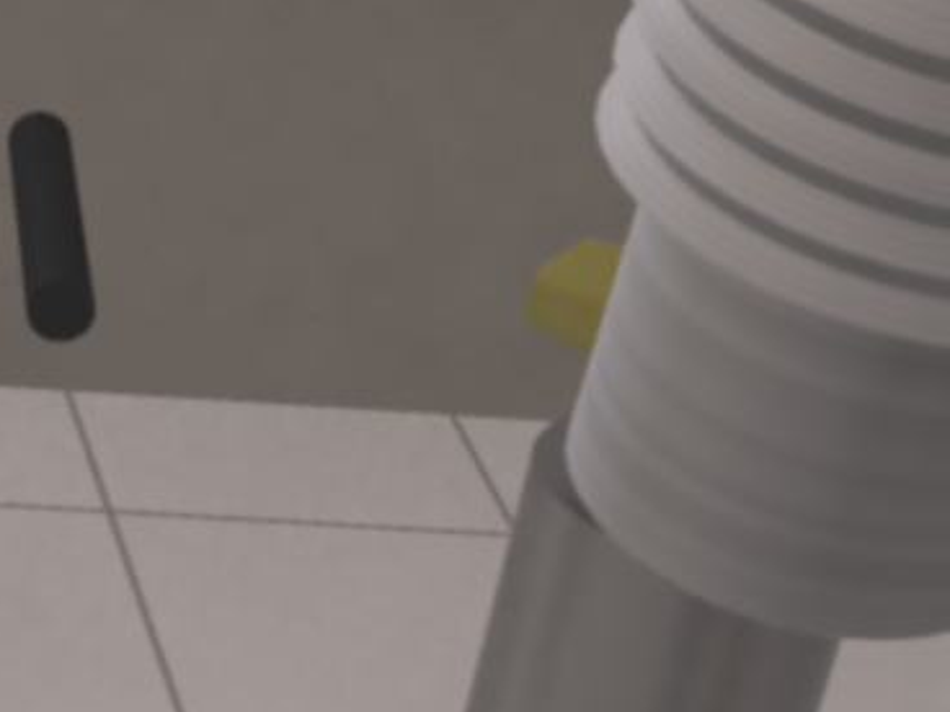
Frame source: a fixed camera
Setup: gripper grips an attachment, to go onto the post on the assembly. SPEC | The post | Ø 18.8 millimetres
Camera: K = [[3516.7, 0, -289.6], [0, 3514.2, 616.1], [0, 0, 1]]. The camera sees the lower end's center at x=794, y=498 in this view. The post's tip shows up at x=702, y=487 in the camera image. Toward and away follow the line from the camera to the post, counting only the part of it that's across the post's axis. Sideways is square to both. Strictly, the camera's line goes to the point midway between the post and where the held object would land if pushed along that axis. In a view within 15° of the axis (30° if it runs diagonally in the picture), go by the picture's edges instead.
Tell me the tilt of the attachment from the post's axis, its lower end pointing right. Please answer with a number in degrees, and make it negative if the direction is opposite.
-2
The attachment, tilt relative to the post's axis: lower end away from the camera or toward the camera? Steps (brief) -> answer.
Lower end at x=794, y=498
20 mm back along its center line: x=910, y=180
If it were straight, that would be at x=899, y=156
The difference has a component of 17.6 px toward the camera
At about 6.88 px/mm, that's 17.6 / 6.88 = 2.6 mm
Its top leans asin(2.6 / 20) = 7° that way, so its lower end points away from the camera
=> away
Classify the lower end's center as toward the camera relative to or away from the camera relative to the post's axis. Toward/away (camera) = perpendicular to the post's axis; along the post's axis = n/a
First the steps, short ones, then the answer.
Lower end at x=794, y=498, post at x=702, y=487
Gap along the axis ≈ 1.8 mm
Pushed straight on, it lands at x=786, y=527
Its miss has a component of 17.3 px toward the camera
Scale that way ≈ 7.97 px/mm
Offset = 17.3 / 7.97 = 2.2 mm
=> toward
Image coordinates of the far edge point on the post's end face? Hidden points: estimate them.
x=724, y=419
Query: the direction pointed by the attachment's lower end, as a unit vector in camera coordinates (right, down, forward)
[-0.10, 0.78, 0.62]
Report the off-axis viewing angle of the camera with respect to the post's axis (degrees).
65
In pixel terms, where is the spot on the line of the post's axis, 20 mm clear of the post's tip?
x=799, y=151
